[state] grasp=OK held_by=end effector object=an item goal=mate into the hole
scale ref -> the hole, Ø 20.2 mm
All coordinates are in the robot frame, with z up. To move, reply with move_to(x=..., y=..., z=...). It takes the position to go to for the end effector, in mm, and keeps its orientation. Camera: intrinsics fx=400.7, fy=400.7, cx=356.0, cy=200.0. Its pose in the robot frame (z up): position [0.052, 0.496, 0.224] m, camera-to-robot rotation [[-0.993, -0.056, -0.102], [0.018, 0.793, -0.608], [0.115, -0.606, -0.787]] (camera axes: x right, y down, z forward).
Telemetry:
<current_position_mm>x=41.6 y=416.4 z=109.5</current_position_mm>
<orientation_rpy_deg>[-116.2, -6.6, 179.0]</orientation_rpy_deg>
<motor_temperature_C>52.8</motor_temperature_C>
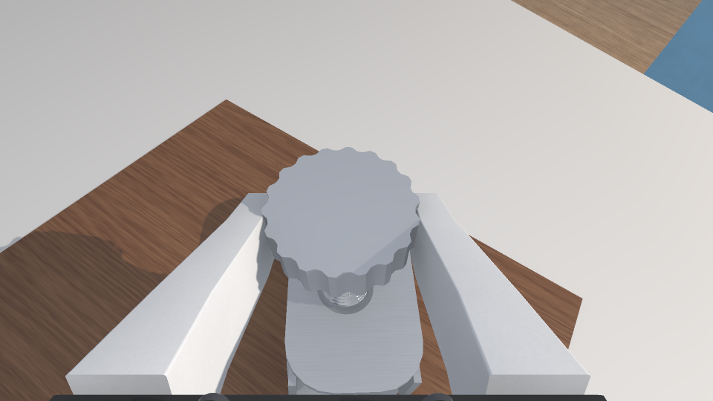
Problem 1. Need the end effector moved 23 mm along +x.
move_to(x=64.6, y=416.4, z=109.5)

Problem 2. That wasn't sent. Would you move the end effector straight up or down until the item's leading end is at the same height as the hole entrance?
move_to(x=41.6, y=416.4, z=108.3)

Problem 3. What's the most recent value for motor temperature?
52.8 C
